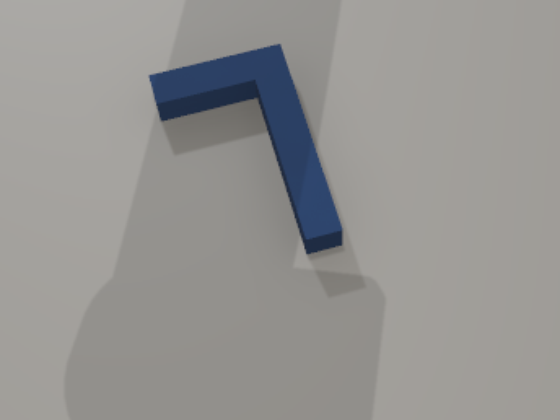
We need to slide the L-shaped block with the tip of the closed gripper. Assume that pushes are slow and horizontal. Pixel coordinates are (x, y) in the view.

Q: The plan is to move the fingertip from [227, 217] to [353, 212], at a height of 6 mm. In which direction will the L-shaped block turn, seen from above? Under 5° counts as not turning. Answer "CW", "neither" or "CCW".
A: CCW
